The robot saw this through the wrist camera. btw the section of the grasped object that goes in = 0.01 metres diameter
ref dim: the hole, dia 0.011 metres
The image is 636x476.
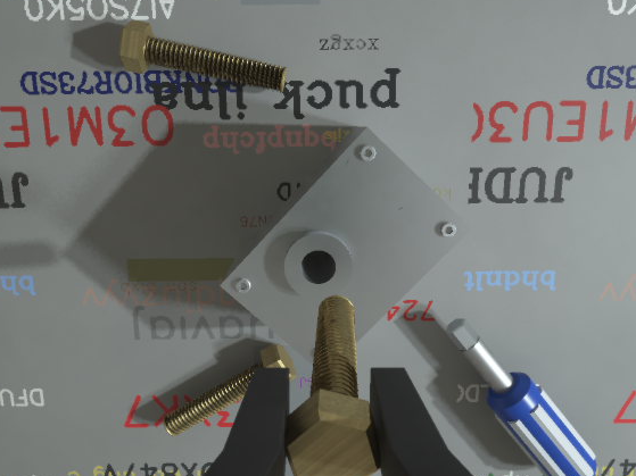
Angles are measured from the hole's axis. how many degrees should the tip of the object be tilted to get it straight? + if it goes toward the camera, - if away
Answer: -5°
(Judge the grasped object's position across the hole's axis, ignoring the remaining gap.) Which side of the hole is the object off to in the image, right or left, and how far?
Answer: Right, 4.1 mm
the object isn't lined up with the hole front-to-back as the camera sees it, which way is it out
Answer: back, away from the camera
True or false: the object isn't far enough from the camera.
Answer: False
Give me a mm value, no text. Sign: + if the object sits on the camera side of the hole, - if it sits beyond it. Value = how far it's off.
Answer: -6.7
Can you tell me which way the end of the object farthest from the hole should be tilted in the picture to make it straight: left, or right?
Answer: Right
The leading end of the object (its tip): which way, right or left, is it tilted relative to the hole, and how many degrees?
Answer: Right, 4°
